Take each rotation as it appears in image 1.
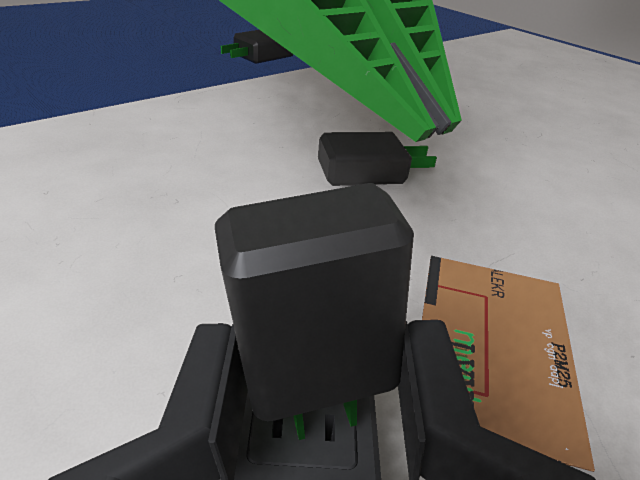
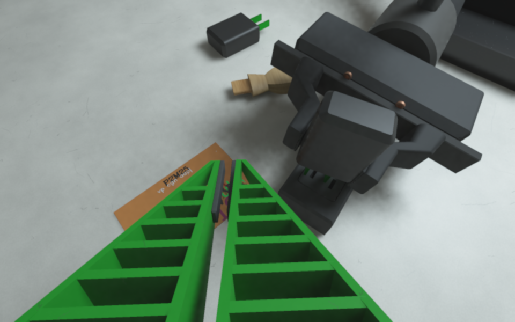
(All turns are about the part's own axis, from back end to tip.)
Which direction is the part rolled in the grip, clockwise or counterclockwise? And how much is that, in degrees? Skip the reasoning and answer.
Counterclockwise, 15°
